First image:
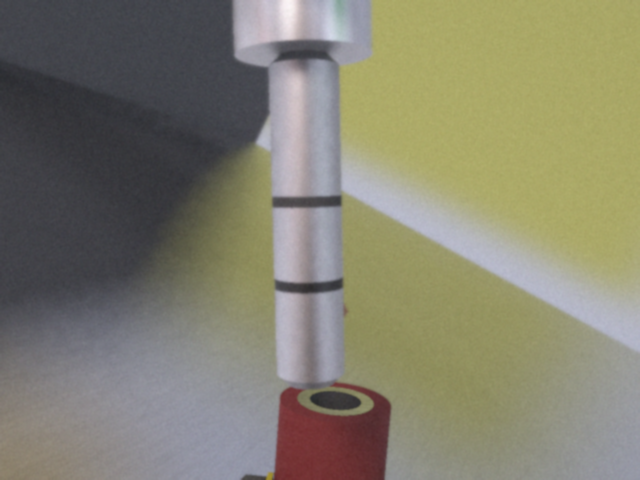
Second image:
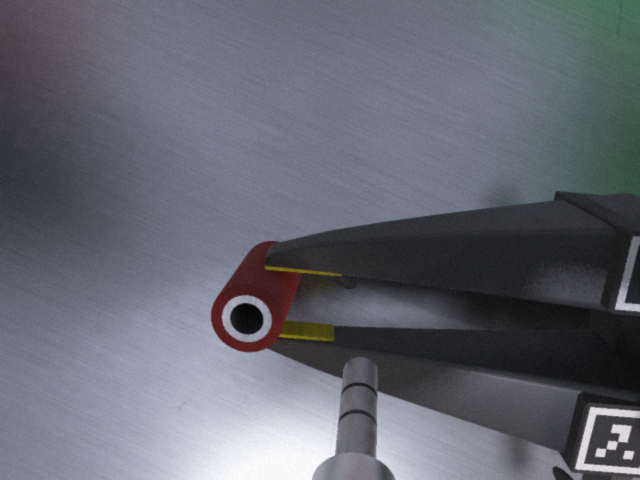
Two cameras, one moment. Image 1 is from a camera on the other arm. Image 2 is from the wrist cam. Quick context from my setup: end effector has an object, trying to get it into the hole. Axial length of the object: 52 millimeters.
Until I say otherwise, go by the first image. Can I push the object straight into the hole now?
No. Tilt the object's rear end 6 degrees to the right, pivoting on its tip. Shift the object 2.9 mm to the right and 24.1 mm further from the camera. Then guide it straight in.
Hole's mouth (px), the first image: (335, 400)
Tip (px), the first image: (311, 381)
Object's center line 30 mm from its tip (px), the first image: (303, 55)
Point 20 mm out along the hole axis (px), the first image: (347, 254)
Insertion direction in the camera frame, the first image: [-0.08, 0.99, 0.10]
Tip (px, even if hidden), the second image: (360, 368)
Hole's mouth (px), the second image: (246, 318)
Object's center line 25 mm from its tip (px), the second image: (355, 462)
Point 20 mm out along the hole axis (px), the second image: (223, 364)
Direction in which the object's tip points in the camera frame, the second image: [0.10, -0.36, 0.93]
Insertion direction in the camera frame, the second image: [0.09, -0.27, 0.96]
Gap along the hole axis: 10.6 mm
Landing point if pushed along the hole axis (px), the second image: (362, 344)
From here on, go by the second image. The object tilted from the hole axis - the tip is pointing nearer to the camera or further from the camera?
Nearer
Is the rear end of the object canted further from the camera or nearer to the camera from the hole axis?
Further
